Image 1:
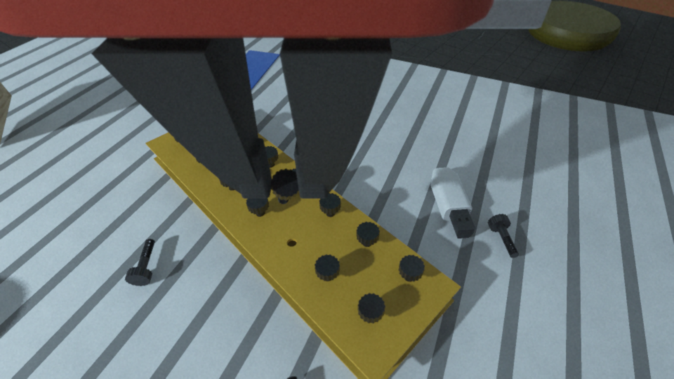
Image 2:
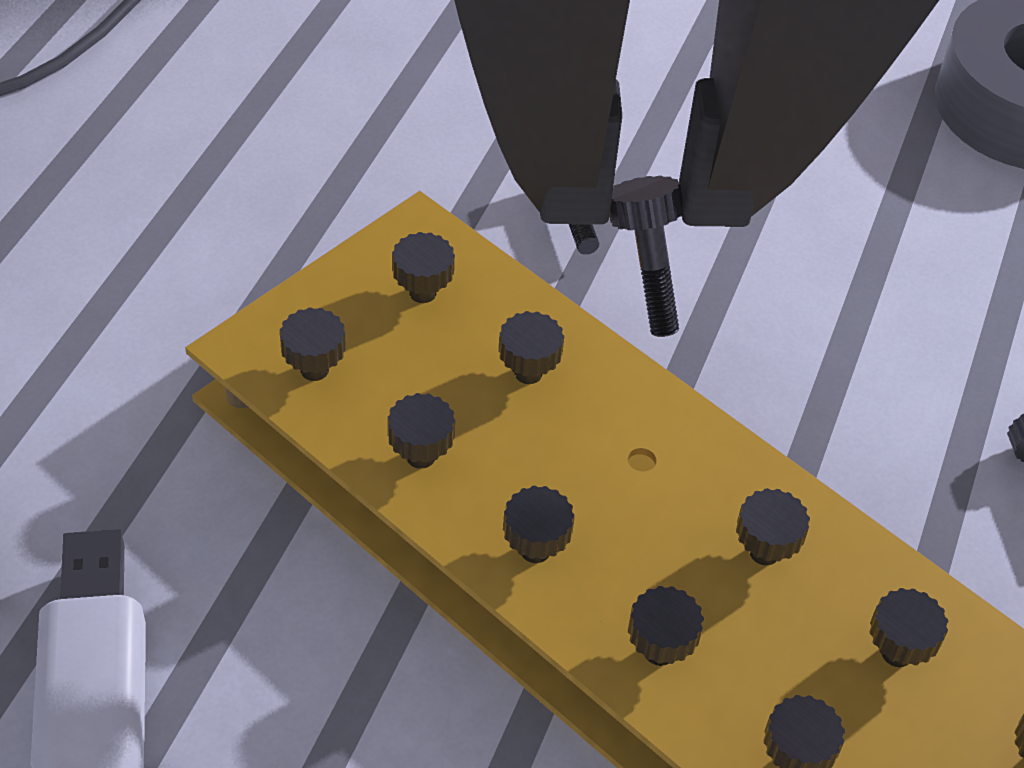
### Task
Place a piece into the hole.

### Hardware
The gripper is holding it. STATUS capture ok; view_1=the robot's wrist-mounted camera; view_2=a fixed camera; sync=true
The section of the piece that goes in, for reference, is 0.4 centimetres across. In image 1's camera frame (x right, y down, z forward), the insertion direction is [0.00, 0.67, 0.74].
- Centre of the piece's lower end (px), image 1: (283,199)
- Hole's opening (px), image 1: (291,242)
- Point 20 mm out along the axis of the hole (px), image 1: (286,213)
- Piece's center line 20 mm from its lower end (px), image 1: (286,182)
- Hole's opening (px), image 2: (642,459)
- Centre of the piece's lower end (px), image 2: (665,331)
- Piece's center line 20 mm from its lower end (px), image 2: (643,190)
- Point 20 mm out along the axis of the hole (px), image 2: (657,371)
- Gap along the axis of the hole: 28.3 mm
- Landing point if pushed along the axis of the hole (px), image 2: (641,459)
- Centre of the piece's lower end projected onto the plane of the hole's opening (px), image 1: (291,242)

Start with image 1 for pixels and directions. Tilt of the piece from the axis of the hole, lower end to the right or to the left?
Left

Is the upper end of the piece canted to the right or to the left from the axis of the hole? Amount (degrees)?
Right, 5°

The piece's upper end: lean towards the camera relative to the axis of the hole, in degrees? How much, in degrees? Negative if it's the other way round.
28

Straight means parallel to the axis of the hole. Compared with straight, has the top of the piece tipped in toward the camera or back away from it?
It has tipped 28 degrees in toward the camera.
